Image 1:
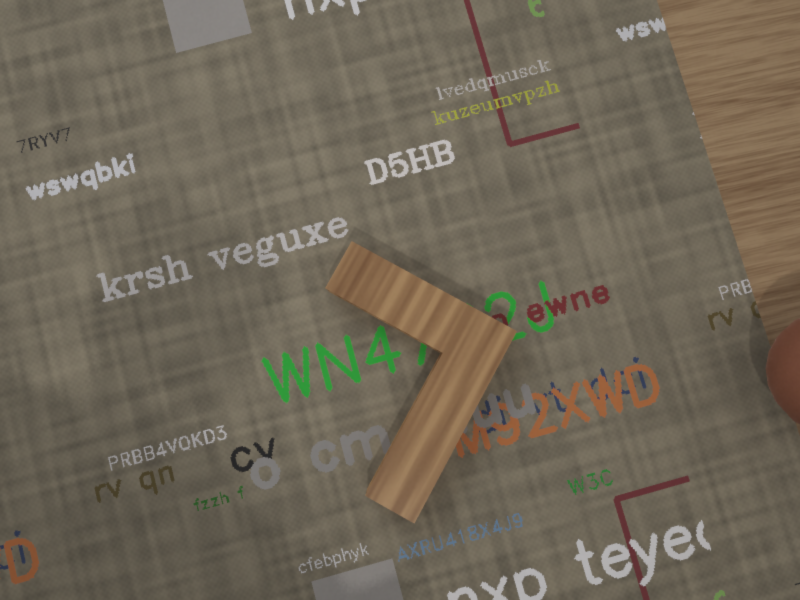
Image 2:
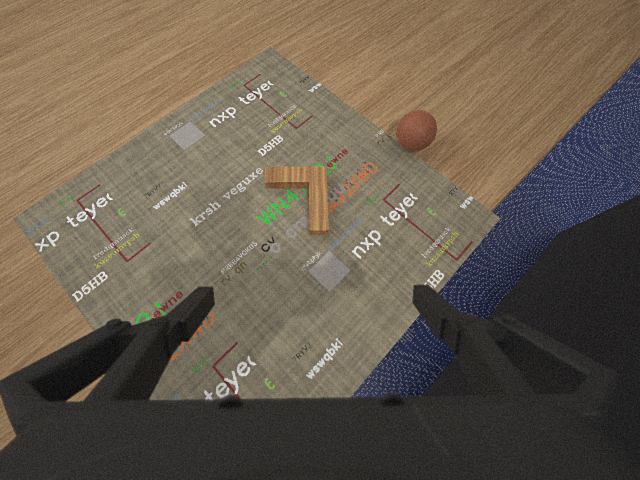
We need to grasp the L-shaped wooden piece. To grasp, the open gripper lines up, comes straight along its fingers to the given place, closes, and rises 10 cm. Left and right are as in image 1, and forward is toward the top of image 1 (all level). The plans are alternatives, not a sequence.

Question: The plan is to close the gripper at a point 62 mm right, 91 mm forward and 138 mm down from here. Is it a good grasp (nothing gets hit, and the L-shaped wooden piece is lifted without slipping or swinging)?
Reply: No

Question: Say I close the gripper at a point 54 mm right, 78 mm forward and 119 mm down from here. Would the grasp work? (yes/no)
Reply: no

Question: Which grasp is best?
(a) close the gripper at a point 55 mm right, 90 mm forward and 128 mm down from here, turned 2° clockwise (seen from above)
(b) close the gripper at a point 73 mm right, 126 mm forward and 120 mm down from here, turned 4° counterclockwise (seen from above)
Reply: (a)

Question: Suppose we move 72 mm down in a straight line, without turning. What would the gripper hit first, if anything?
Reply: Nothing

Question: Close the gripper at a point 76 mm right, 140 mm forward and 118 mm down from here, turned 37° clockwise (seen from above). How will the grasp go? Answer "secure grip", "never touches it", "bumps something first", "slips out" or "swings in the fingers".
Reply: never touches it

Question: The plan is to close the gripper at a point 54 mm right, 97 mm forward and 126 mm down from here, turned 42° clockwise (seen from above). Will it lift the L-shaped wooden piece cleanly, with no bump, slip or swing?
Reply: No
